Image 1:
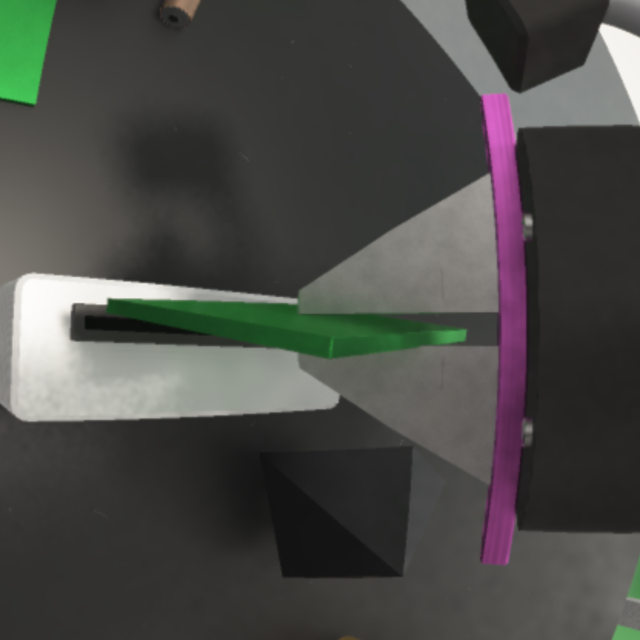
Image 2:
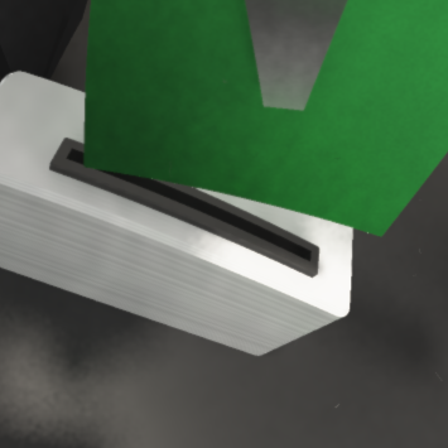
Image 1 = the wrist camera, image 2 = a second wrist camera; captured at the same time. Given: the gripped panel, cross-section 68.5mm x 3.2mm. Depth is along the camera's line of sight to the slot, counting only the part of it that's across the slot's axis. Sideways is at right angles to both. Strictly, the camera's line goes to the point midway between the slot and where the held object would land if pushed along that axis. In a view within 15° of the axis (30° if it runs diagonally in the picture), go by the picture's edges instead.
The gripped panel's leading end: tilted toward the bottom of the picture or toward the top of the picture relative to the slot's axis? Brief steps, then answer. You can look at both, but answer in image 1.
Leading end at (216, 307)
50 mm back along its center line: (395, 336)
If it were straight, that would be at (365, 297)
The difference has a component of 39.6 px toward the bottom of the picture
At about 5.23 px/mm, that's 39.6 / 5.23 = 7.6 mm
Its rear end leans asin(7.6 / 50) = 9° that way, so its leading end points toward the top of the picture
Final answer: up

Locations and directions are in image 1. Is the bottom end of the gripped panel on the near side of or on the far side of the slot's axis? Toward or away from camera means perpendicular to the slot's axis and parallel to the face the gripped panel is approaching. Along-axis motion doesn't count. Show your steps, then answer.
Image 1: leading end at (216, 307), slot at (198, 328)
Image 2: leading end at (240, 193), slot at (198, 204)
Let g be the gap along the axis, d the offset away from image 1's camera, and s the offset downward in image 1
s ≈ -5.7 mm
In image 1 it looks 4.5 mm out along the axis: 0.52 g + 0.86 d + 0.03 s = 4.5
In image 2 it looks 7.5 mm out along the axis: 0.65 g - 0.28 d + 0.71 s = 7.5
Solving: g = 15.9 mm, d = -4.2 mm
Final answer: near side

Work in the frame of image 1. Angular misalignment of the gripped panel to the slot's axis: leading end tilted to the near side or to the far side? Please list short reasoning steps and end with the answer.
If it were straight, the gripped panel would be seen about 33° from end-on
It's seen about 47° from end-on
Its rear end leans 47 - 33 = 14° to the far side, so its leading end points to the near side
Final answer: near side

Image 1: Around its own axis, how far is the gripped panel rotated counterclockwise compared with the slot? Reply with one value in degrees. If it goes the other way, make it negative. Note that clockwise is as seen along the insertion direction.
+3

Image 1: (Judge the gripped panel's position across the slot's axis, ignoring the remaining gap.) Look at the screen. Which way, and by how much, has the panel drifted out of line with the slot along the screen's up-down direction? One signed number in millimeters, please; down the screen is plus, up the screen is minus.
-5.7 mm

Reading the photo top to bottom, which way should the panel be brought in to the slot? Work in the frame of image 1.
Toward the bottom

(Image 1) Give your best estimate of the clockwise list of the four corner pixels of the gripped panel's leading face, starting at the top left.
(106, 297), (293, 303), (292, 313), (105, 312)

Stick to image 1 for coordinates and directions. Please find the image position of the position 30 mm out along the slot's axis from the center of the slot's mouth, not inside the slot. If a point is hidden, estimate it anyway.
(263, 328)

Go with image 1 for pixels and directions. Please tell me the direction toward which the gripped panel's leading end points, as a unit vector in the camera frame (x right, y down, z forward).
[-0.69, -0.14, 0.71]

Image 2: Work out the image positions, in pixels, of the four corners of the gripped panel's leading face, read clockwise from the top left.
(88, 158), (379, 227), (381, 237), (83, 167)

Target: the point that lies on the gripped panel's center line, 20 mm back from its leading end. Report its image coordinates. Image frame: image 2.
(268, 119)

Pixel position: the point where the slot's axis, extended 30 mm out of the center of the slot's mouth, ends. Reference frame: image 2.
(257, 128)

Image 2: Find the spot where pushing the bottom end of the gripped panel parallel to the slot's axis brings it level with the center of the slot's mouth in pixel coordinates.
(210, 228)

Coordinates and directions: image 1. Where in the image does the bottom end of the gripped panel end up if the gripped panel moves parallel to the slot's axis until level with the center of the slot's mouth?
(185, 309)

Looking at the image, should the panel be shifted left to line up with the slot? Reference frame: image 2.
Yes
